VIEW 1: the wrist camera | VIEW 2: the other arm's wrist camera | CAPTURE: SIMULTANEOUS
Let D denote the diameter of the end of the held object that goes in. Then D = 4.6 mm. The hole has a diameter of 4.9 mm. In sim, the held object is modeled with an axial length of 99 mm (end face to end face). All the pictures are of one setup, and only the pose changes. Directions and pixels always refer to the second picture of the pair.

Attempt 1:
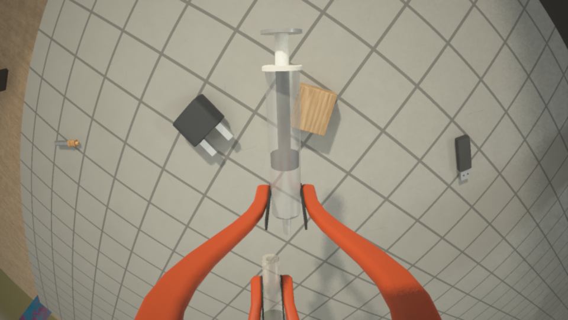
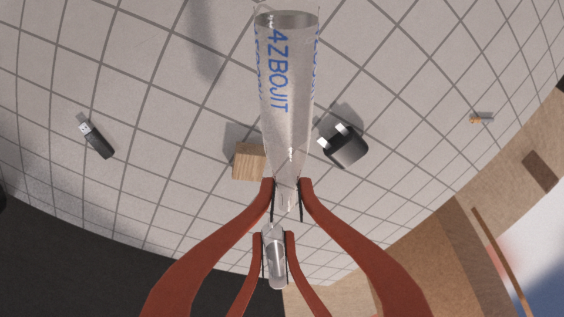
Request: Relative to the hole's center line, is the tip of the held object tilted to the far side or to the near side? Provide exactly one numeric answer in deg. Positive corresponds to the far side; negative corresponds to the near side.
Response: +5.7
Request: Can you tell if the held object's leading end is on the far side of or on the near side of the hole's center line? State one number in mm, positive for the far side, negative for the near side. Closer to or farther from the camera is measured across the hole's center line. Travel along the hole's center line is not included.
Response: +0.7

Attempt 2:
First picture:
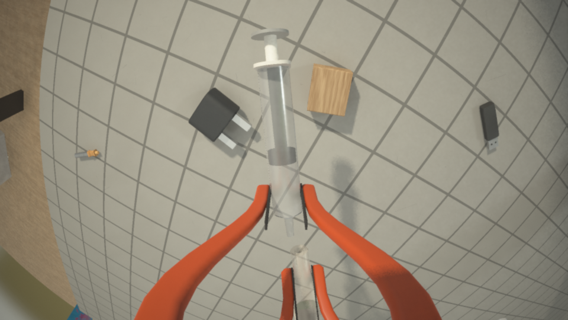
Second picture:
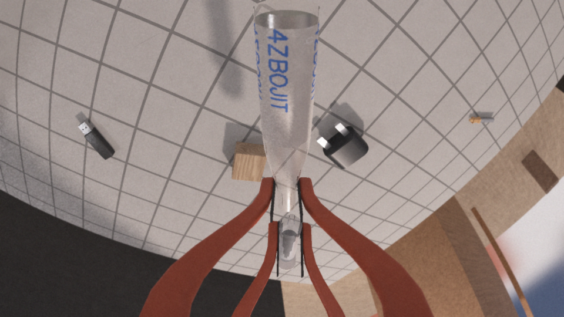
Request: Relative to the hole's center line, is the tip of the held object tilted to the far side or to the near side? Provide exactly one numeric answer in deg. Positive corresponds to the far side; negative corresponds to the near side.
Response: -6.4
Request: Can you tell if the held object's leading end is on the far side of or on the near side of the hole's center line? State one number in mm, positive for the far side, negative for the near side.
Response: -1.1

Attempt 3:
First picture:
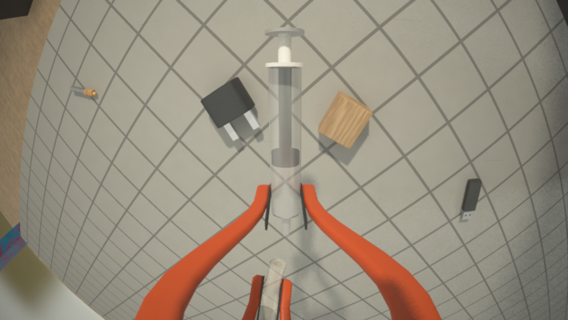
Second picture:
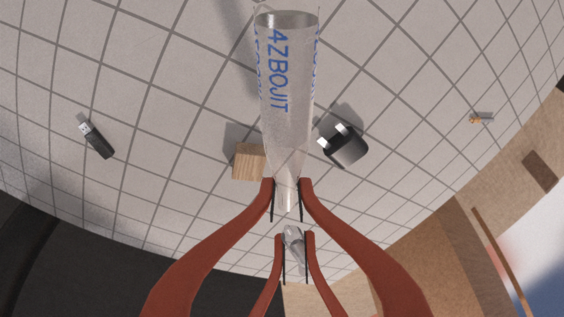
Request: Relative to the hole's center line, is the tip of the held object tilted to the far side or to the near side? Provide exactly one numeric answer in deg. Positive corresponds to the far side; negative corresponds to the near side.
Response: -4.2
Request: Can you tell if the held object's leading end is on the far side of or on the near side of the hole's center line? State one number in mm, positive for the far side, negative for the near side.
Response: -1.9

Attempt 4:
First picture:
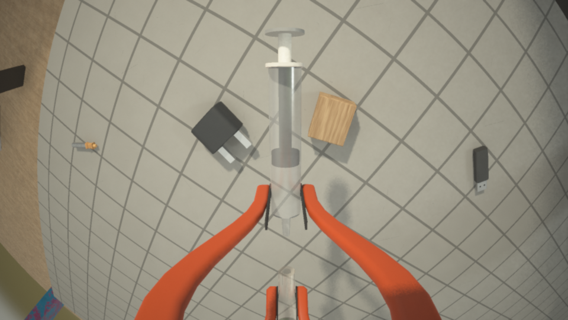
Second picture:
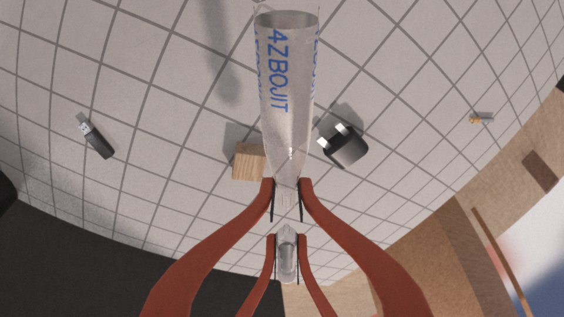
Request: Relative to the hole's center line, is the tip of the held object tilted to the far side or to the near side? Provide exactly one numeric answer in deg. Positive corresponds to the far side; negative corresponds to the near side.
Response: 0.0
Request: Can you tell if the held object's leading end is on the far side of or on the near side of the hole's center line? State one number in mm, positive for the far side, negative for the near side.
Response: 0.0
